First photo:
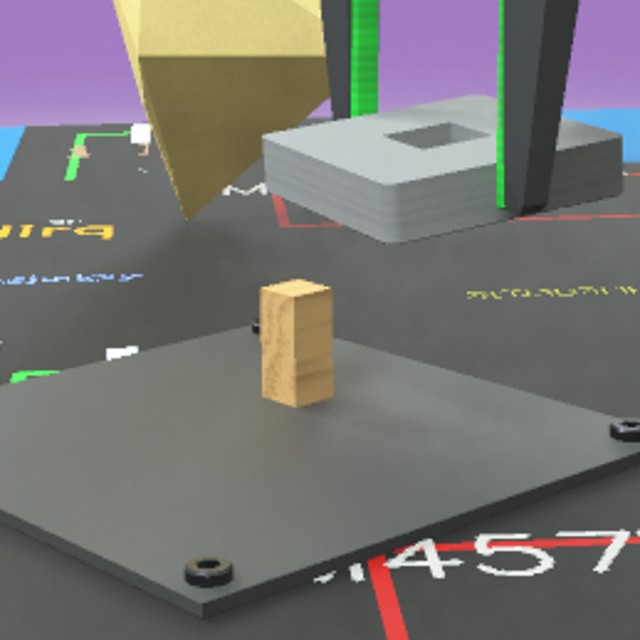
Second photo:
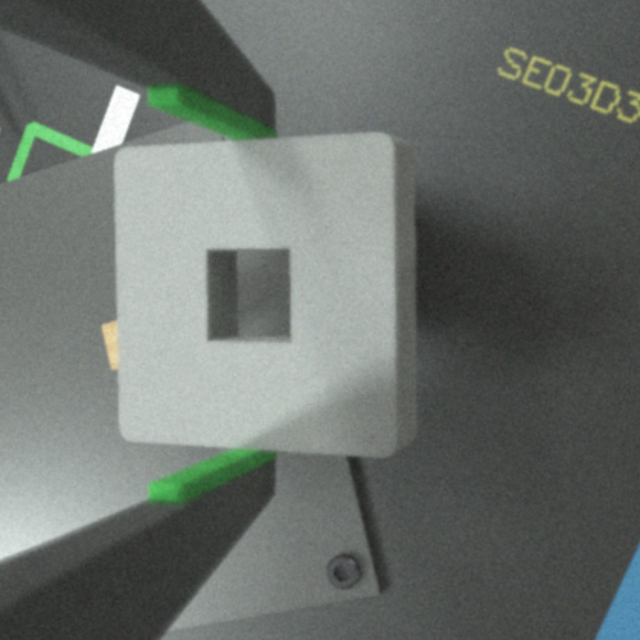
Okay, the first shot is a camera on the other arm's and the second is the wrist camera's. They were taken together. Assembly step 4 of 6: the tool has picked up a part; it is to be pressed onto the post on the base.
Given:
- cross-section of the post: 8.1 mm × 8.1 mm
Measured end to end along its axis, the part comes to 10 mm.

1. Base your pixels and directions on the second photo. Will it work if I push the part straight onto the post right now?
Not yet. Tilt the part's tail end 5° towards the camera, pivoting on its leading end. Twist it 14° counterclockwise, as seen from its tail end. Move the part 6.4 mm down in the image and 32.5 mm away from the camera. Then slide it straight on.
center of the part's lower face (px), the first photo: [440, 192]
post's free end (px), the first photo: [295, 288]
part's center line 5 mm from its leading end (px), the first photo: [438, 163]
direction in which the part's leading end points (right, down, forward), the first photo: [0.08, 0.96, 0.26]
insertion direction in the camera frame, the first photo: [0.03, 0.98, 0.20]
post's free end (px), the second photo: [126, 342]
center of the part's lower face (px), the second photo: [276, 293]
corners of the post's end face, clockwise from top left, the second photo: [101, 325], [141, 314], [152, 359], [111, 370]
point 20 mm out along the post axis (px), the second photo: [62, 349]
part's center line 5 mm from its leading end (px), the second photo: [262, 294]
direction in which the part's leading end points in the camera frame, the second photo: [0.35, -0.04, 0.93]
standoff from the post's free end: 10.7 mm
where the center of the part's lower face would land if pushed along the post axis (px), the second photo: [299, 292]
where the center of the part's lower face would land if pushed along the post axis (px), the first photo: [440, 253]
